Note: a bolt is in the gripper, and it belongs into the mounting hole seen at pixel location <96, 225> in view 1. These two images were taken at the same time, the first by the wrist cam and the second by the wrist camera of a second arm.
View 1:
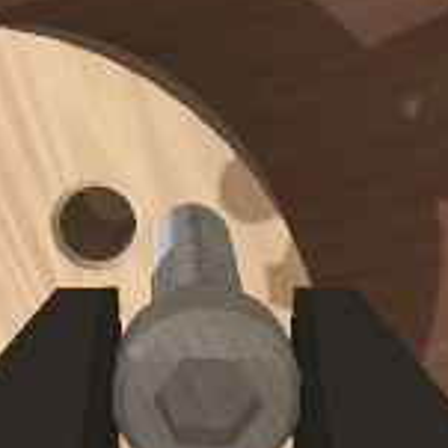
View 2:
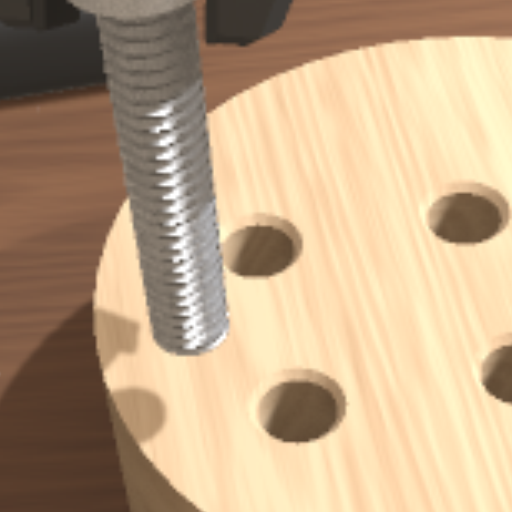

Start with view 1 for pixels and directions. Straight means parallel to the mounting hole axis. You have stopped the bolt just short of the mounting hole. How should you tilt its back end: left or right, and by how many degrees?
Left, 2°
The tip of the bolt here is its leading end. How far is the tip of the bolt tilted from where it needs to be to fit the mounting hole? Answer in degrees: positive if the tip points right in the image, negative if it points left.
-2°
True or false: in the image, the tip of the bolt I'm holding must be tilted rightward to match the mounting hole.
True
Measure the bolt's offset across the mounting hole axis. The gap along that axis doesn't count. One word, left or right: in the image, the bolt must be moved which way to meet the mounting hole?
left
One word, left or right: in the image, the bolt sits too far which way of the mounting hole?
right
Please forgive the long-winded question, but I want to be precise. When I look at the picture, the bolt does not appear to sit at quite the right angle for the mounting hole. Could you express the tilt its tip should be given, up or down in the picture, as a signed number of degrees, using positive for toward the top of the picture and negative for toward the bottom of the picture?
-3°
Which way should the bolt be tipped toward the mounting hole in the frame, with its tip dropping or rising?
dropping
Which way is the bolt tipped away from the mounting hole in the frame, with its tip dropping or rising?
rising
